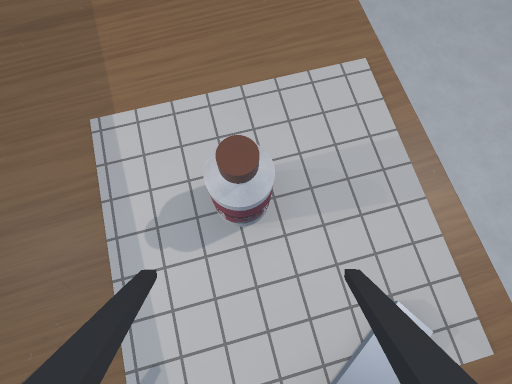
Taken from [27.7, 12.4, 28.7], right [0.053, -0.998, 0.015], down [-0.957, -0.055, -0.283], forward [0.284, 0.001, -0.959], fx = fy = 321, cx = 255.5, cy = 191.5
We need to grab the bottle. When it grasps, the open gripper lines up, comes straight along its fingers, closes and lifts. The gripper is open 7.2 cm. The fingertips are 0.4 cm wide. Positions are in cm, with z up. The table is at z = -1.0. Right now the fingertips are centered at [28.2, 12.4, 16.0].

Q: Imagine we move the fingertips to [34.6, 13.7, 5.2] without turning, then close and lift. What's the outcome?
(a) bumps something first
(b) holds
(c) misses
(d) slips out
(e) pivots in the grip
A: b
